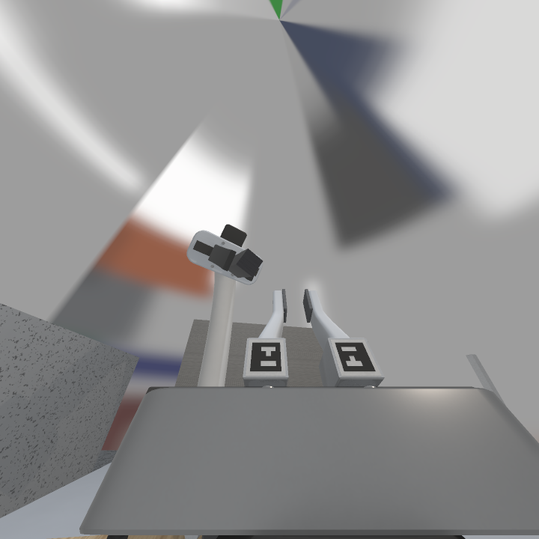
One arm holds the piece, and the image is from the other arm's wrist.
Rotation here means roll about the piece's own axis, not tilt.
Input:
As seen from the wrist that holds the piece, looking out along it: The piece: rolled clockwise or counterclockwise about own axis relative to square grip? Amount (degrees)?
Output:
14° counterclockwise
